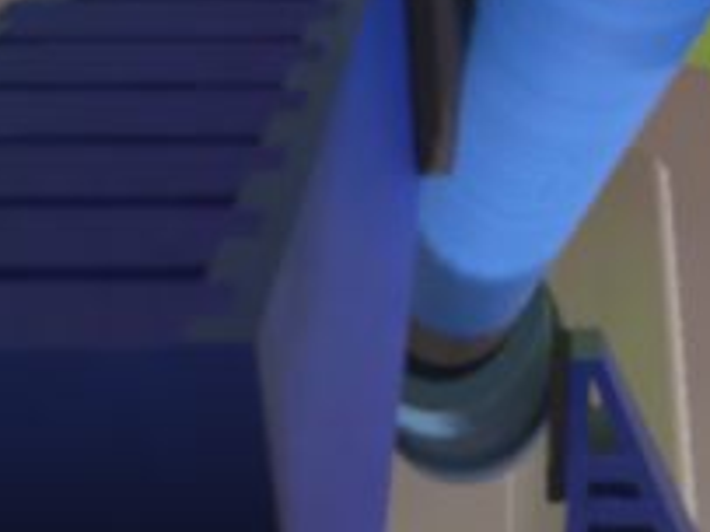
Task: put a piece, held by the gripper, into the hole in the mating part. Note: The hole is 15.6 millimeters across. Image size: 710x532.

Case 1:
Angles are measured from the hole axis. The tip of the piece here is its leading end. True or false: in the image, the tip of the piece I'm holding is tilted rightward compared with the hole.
False

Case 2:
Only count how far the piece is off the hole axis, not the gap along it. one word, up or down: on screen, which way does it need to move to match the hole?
up

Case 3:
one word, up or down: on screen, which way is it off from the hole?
down

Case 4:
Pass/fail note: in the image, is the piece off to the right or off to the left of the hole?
Off to the right

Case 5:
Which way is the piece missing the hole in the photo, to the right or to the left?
It's missing it to the right.

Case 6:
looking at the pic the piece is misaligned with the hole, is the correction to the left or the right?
to the left
